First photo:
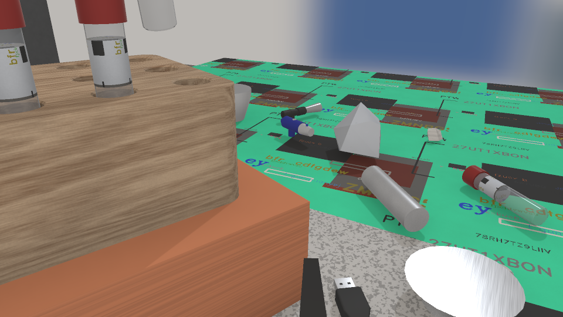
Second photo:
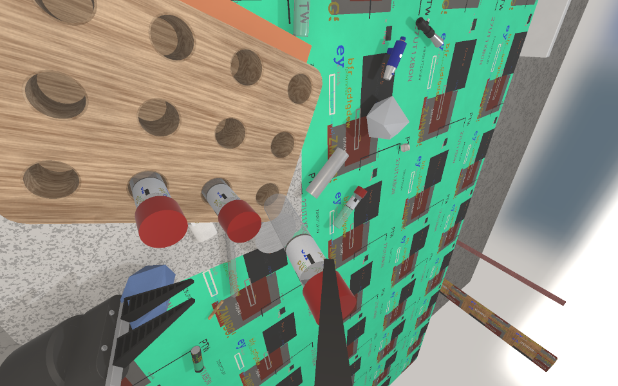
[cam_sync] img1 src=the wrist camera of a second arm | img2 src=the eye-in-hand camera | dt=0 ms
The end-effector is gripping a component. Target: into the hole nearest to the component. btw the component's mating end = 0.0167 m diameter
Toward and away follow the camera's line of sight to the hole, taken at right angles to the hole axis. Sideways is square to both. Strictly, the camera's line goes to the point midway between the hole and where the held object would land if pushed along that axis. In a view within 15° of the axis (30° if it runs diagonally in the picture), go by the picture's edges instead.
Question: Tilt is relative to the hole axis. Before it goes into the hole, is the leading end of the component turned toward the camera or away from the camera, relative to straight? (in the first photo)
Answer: away
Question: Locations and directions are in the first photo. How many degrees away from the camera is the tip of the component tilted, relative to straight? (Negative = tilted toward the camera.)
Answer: 11°
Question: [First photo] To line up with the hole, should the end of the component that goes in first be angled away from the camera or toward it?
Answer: toward
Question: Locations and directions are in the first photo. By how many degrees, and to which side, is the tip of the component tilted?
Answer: 4° to the right
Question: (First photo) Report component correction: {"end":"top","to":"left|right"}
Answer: {"end":"top","to":"right"}
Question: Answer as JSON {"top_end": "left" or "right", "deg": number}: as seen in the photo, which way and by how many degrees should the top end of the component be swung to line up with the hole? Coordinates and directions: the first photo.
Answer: {"top_end": "right", "deg": 4}
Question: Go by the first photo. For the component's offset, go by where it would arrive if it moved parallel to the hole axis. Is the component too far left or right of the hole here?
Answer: left
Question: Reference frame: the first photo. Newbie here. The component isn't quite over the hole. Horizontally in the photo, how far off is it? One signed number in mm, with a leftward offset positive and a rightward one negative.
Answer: +13 mm
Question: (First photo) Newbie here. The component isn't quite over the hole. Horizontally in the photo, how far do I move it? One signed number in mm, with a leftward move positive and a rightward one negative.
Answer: -13 mm
